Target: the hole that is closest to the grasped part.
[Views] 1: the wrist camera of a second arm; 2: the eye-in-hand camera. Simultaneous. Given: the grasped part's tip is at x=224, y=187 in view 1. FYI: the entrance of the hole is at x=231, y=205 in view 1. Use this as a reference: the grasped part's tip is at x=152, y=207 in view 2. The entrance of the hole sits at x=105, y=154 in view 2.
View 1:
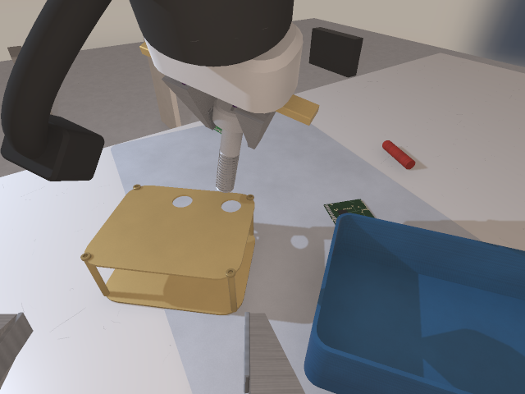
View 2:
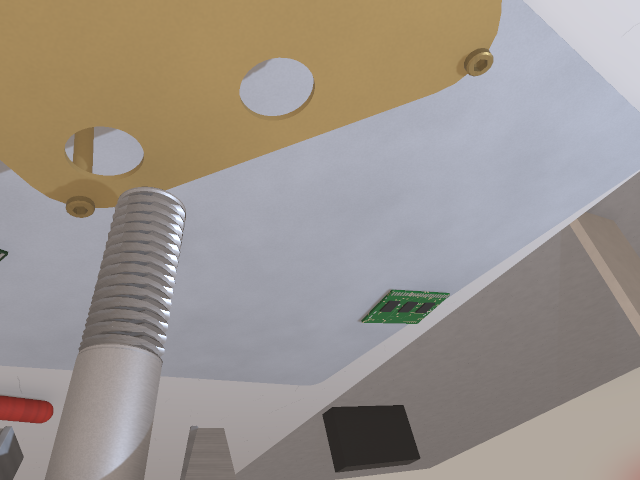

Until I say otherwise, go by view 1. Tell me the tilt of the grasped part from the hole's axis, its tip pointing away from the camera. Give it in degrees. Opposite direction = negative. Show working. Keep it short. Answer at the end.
If it were straight, the grasped part would be seen about 53° from end-on
It's seen about 48° from end-on
Its tail end leans 53 - 48 = 5° closer to the camera, so its tip points farther from the camera
Answer: 5

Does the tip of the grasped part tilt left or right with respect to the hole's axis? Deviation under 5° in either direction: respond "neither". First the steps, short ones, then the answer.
Tip at x=224, y=187
50 mm back along its center line: x=231, y=137
If it were straight, that would be at x=219, y=134
The difference has a component of 11.4 px right
At about 1.34 px/mm, that's 11.4 / 1.34 = 8.5 mm
Its tail end leans asin(8.5 / 50) = 10° that way, so its tip points left
Answer: Left

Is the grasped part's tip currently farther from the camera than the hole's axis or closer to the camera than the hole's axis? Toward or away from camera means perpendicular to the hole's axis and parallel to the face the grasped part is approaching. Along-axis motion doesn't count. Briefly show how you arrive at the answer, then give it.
View 1: tip at x=224, y=187, hole at x=231, y=205
View 2: tip at x=152, y=207, hole at x=105, y=154
Let g be the gap along the axis, d the offset away from view 1's camera, and s the offset to the right in view 1
s ≈ -4.2 mm
In view 1 it looks 16.1 mm out along the axis: 0.76 g + 0.65 d + 0.01 s = 16.1
In view 2 it looks 10.4 mm across the axis (right is positive): 0.76 d - 0.65 s = 10.4
Solving: g = 12.6 mm, d = 10.1 mm
Answer: Farther
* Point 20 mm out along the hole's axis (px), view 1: x=229, y=186
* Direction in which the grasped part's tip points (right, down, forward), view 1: [-0.20, 0.70, 0.69]
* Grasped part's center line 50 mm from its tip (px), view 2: x=106, y=426
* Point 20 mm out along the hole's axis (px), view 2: x=103, y=221
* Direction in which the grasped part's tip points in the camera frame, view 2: [-0.02, -0.82, 0.58]
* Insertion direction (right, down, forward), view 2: [-0.22, -0.80, 0.56]
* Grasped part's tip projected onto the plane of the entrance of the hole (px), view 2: x=150, y=168
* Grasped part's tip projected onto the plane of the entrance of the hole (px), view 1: x=225, y=198
